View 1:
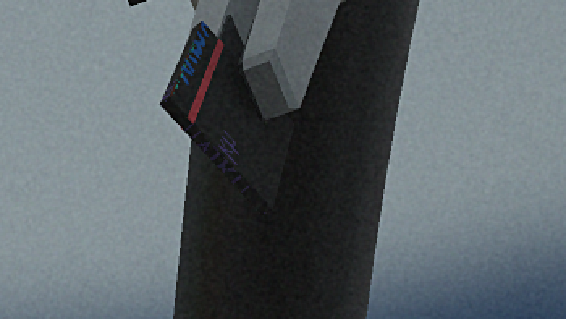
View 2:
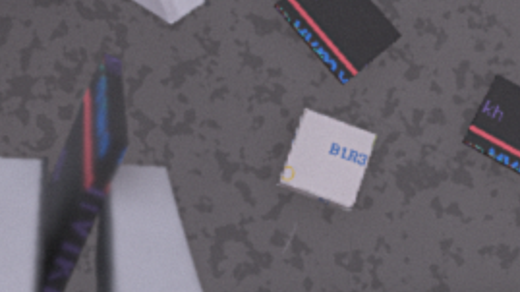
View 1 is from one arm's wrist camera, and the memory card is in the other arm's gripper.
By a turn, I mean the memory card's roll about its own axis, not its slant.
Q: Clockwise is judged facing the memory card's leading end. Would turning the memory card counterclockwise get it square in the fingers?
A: No
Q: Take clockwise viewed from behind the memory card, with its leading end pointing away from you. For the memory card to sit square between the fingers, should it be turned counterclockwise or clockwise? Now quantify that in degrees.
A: Counterclockwise, 19°
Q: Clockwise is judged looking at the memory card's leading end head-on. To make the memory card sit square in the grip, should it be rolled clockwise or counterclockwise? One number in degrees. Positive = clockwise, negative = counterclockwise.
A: 19
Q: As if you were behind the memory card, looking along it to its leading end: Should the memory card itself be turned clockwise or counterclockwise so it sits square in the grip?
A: Counterclockwise
